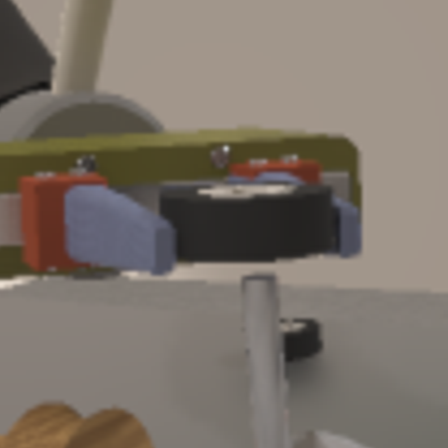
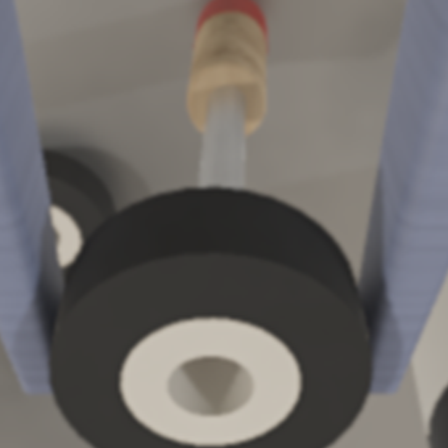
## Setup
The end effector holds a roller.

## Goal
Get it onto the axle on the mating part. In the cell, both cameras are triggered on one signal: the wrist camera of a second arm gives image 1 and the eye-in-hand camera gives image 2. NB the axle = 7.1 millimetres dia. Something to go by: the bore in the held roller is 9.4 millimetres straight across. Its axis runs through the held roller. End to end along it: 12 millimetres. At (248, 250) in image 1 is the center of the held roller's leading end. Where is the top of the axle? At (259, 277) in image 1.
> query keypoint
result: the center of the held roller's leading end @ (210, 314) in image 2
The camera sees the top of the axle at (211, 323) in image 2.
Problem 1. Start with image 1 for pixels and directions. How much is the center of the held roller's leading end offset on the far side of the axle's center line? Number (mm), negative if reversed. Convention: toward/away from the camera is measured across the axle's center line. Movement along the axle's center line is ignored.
5.1
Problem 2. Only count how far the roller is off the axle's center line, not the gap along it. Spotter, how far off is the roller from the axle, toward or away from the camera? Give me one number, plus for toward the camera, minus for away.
-5.1 mm
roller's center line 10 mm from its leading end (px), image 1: (246, 200)
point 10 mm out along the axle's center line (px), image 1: (254, 226)
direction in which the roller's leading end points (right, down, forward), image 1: [0.04, 1.00, 0.07]
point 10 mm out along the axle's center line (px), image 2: (207, 378)
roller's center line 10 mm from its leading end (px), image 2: (210, 373)
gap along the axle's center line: 4.5 mm
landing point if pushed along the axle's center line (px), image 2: (212, 290)
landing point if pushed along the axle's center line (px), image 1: (250, 273)
